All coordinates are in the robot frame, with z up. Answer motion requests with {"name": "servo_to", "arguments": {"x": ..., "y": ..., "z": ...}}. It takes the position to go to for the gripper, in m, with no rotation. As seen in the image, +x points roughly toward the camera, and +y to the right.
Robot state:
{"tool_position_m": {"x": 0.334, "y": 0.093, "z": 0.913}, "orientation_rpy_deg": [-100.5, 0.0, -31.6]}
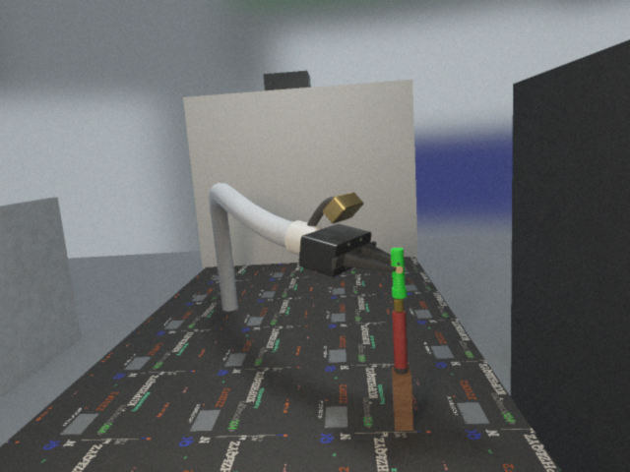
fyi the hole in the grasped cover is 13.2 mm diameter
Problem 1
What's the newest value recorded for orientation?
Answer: [-100.5, 0.0, -31.6]
